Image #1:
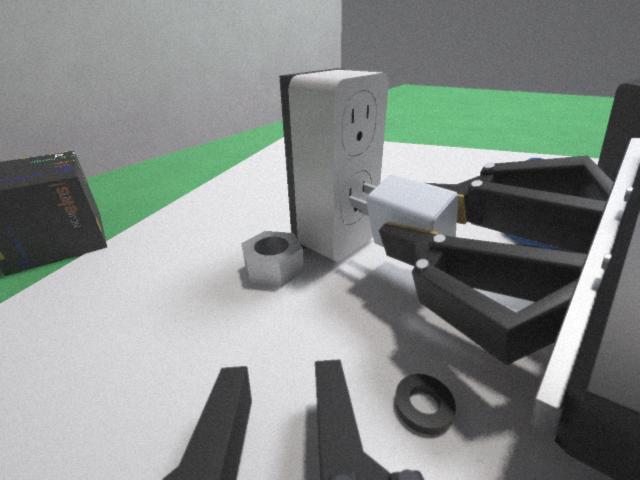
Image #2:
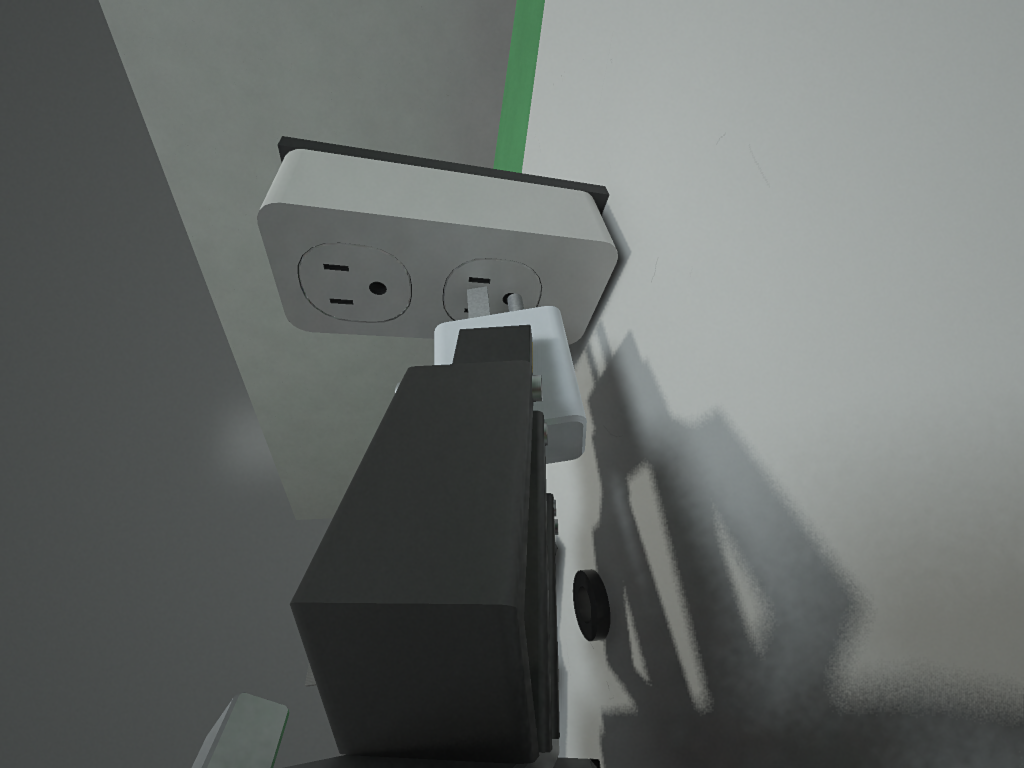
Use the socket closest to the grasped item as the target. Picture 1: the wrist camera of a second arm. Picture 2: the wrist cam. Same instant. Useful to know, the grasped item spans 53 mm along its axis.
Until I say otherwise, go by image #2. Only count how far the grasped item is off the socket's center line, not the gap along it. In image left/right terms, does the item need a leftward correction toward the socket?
Yes

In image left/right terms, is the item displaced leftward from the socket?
No

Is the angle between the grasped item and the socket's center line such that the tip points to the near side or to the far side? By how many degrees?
near side, 3 degrees

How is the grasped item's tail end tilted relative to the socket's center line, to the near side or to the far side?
far side

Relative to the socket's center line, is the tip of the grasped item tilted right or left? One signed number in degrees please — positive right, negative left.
1

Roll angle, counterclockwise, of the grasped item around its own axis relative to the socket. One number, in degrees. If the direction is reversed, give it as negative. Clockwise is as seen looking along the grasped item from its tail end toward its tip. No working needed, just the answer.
19

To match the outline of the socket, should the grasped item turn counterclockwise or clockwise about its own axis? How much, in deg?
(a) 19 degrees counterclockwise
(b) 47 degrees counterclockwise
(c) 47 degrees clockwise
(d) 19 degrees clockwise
d
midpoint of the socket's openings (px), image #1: [356, 198]
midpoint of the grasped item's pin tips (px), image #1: [358, 200]
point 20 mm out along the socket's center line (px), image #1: [386, 208]
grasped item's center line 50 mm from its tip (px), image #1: [439, 231]
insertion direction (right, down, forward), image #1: [-0.74, -0.34, 0.57]
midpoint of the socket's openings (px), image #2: [492, 297]
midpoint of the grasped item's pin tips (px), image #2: [496, 300]
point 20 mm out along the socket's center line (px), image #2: [498, 342]
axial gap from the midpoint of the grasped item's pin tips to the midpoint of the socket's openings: 1.6 mm
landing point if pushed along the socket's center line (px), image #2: [496, 297]
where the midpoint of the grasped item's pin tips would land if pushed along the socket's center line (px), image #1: [356, 200]

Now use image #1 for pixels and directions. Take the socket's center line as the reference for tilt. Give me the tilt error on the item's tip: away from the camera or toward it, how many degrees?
Away from the camera, 2°
